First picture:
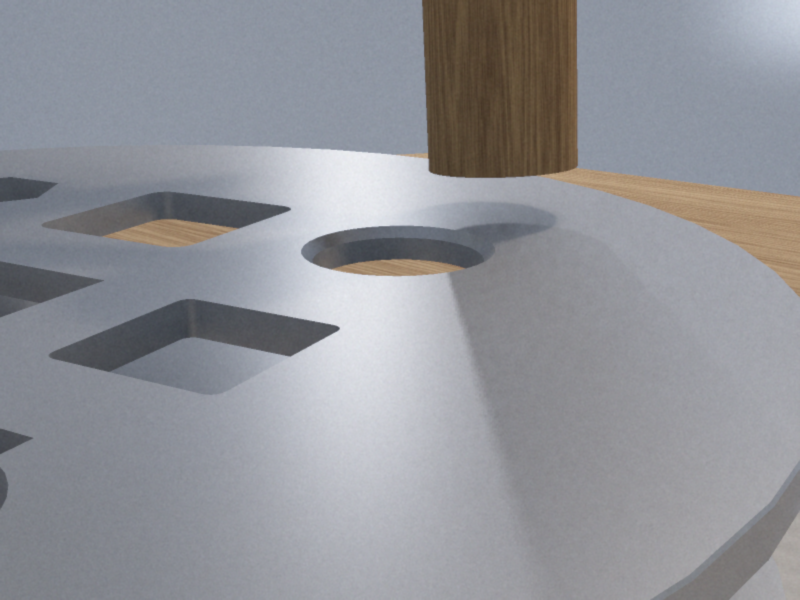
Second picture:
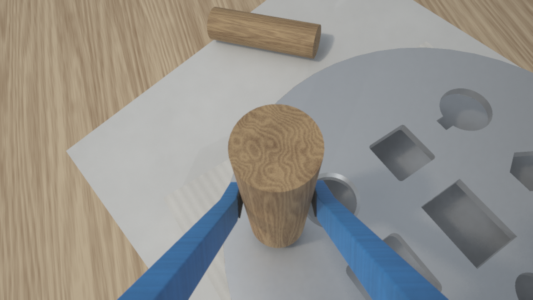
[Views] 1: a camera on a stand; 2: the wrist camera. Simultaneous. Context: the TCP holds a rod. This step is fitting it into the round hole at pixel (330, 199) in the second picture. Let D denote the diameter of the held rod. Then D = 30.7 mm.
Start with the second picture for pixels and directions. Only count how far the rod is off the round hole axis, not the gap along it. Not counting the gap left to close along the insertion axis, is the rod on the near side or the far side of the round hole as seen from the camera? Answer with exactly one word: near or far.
near
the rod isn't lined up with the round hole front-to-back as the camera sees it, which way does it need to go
back, away from the camera
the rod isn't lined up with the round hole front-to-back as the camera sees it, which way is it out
forward, toward the camera
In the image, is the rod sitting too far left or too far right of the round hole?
Left
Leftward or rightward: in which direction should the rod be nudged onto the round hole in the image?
Rightward
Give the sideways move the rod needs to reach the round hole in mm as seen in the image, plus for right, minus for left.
+28.5 mm
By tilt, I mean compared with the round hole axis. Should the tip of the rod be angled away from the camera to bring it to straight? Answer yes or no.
no
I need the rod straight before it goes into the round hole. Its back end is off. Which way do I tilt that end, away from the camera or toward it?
Away from the camera.
